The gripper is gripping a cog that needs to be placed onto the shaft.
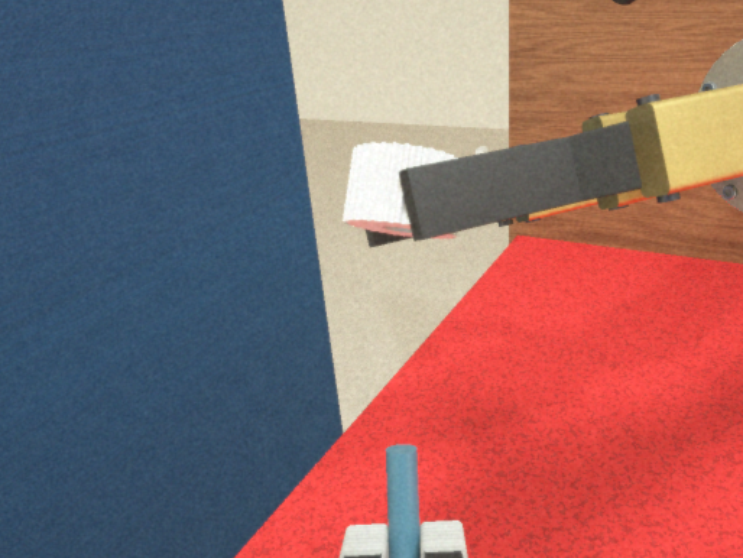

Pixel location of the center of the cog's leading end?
(400, 229)
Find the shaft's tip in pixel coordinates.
(401, 449)
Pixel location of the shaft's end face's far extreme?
(401, 444)
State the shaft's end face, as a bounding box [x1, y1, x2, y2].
[385, 444, 417, 453]
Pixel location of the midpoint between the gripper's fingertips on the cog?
(385, 212)
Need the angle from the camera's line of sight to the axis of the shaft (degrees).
73 degrees
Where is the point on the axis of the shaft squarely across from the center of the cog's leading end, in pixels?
(394, 229)
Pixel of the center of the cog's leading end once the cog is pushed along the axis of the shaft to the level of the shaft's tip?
(407, 447)
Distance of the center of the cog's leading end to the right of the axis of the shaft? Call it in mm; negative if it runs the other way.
1.3
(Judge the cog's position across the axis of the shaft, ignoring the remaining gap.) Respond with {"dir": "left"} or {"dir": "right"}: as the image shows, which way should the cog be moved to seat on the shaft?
{"dir": "left"}
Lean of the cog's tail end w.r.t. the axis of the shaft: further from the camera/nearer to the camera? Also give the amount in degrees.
Further, 3 degrees
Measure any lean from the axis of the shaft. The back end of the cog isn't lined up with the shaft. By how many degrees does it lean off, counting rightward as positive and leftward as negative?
+10°
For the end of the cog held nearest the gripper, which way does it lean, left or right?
right
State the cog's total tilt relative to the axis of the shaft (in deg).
10 degrees
